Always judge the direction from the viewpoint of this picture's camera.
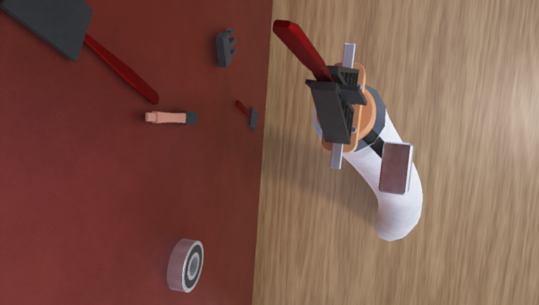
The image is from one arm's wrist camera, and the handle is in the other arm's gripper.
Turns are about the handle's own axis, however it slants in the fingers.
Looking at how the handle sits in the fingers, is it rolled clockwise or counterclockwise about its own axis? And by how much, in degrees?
Clockwise, 6.3 degrees
